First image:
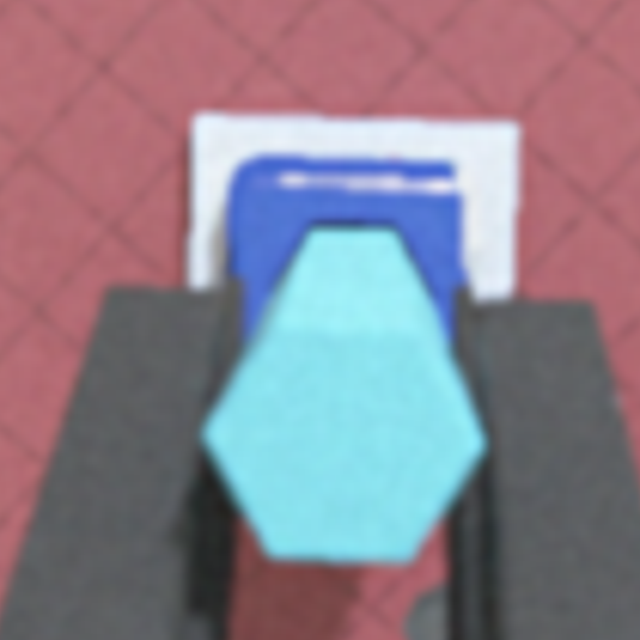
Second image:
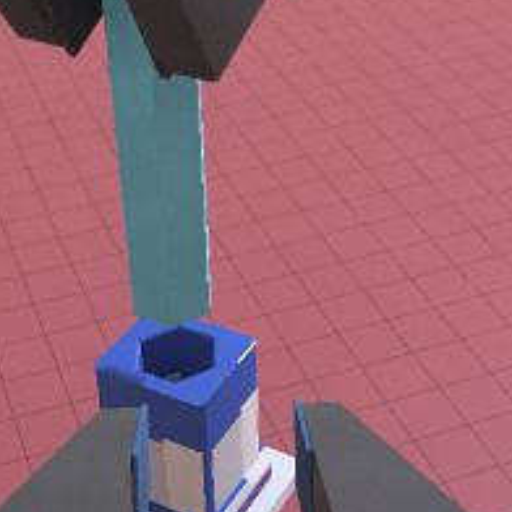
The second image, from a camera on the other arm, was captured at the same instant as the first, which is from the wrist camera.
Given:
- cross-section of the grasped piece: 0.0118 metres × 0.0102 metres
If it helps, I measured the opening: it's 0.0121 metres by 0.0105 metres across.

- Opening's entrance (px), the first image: (350, 294)
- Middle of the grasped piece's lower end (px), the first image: (350, 301)
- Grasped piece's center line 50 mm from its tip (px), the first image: (346, 374)
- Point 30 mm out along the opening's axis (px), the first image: (349, 328)
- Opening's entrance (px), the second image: (175, 352)
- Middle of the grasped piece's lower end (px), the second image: (172, 302)
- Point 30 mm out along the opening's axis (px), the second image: (162, 170)
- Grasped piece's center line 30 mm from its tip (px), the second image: (157, 106)
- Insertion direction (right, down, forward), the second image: [0.03, 0.80, 0.59]
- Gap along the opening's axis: 8.9 mm
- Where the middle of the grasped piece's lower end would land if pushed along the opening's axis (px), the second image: (176, 352)
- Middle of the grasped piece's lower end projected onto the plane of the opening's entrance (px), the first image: (351, 292)
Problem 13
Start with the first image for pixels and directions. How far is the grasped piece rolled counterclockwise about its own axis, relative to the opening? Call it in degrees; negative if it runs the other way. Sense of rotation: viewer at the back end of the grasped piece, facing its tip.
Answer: 0
